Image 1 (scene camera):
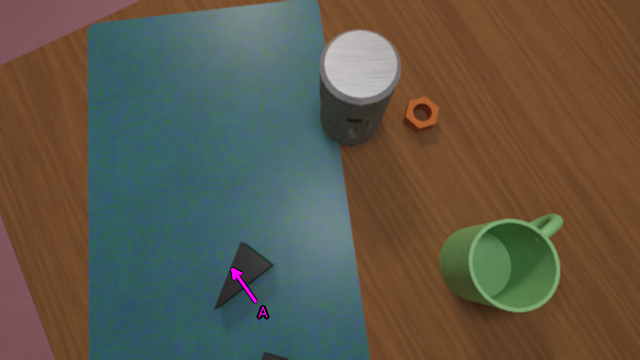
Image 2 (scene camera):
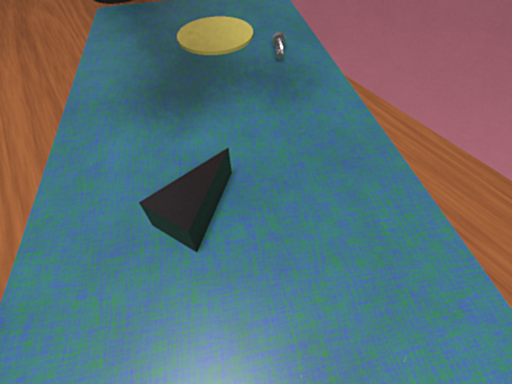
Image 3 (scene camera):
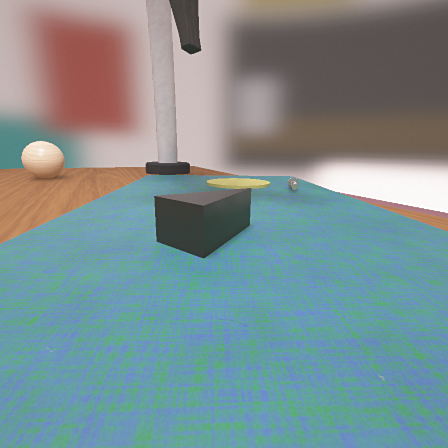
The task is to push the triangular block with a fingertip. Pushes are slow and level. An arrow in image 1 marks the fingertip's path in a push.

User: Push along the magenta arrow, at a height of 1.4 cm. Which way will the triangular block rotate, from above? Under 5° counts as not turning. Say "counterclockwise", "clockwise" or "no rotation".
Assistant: clockwise
